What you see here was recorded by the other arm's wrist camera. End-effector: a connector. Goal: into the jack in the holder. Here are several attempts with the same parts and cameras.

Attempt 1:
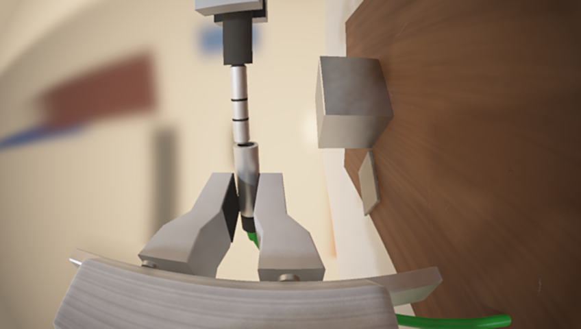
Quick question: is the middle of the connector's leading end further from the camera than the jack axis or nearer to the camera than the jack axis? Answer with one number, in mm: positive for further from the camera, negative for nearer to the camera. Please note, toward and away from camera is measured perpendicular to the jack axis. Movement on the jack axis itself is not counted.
-1
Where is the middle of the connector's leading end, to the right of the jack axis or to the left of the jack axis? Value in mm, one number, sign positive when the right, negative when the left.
-1
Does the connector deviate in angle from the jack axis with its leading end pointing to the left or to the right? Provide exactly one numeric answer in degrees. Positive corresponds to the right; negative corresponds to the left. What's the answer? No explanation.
+1

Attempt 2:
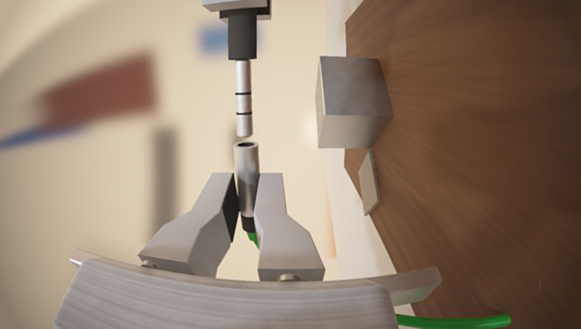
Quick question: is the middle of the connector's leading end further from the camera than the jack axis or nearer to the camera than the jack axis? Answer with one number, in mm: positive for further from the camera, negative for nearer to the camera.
0
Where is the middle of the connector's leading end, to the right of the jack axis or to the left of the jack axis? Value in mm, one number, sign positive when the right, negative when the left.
0
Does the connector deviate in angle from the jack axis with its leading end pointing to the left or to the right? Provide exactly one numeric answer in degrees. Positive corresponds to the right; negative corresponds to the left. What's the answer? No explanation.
0

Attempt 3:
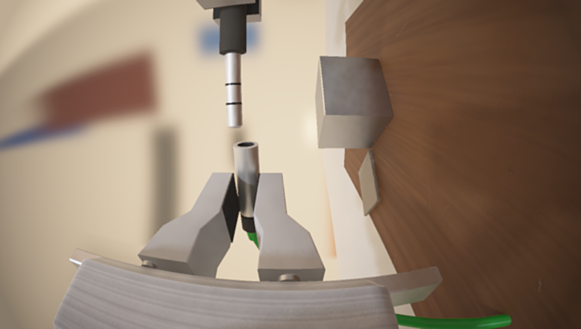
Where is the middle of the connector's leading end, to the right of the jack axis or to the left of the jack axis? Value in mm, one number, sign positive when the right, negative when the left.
-4
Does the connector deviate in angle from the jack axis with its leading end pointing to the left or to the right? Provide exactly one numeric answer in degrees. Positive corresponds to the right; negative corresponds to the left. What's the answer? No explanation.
-1

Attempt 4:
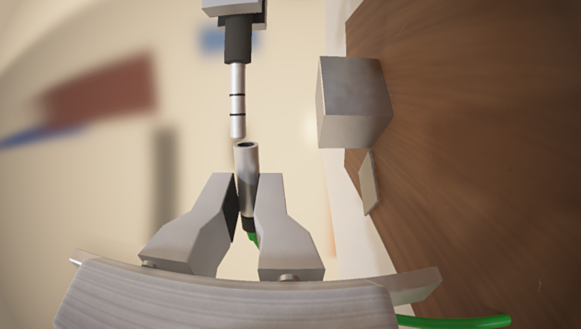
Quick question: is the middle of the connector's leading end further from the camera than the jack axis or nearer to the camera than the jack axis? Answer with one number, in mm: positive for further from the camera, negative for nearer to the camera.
0
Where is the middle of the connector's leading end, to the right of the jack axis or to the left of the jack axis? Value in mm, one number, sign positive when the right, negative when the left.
-3
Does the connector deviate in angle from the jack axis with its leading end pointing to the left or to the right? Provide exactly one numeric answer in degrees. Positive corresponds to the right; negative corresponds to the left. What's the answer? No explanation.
-2

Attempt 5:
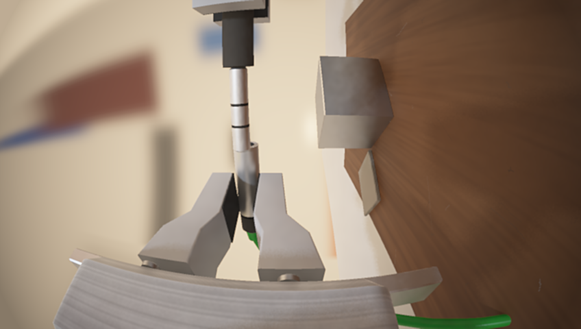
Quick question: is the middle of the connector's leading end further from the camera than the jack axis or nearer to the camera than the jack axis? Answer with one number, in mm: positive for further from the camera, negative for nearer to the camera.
-8
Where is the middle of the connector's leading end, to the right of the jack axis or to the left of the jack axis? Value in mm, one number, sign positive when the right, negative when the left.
-2
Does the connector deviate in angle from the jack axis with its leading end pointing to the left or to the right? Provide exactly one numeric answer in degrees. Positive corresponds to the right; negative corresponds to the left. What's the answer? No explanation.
0

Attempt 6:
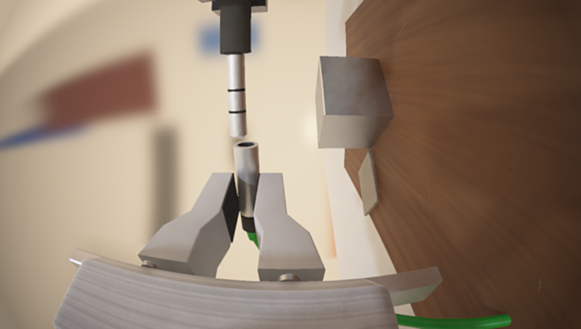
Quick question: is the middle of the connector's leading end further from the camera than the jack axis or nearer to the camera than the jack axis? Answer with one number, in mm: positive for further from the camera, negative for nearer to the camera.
-7
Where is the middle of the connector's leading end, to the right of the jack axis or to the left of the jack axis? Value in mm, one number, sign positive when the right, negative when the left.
-2
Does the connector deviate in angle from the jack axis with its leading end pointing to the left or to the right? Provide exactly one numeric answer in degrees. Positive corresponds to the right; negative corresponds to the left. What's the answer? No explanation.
0

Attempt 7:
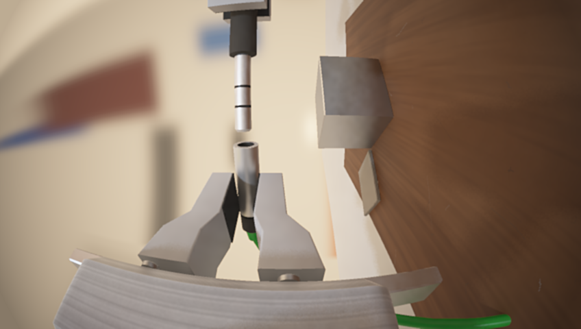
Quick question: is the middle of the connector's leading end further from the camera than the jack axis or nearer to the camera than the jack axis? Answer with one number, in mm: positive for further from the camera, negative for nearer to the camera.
-2
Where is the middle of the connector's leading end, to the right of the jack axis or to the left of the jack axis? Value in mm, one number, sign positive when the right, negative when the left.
-1
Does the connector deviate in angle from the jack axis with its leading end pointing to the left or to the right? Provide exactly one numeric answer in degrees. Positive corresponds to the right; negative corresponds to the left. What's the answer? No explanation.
-1

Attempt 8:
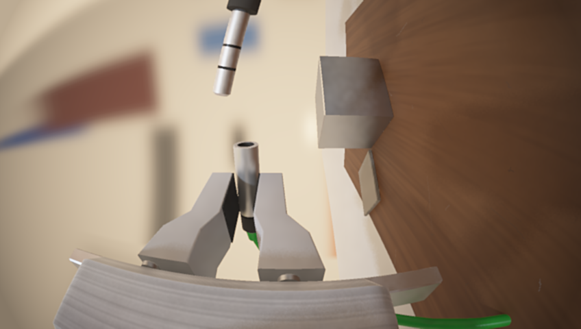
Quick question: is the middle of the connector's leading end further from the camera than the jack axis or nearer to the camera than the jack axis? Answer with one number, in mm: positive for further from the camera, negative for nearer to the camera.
-8
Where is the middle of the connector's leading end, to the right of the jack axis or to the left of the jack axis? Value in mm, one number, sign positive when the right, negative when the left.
-8
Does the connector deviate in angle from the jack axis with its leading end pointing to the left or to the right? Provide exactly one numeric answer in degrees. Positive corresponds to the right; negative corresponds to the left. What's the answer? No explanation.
-14
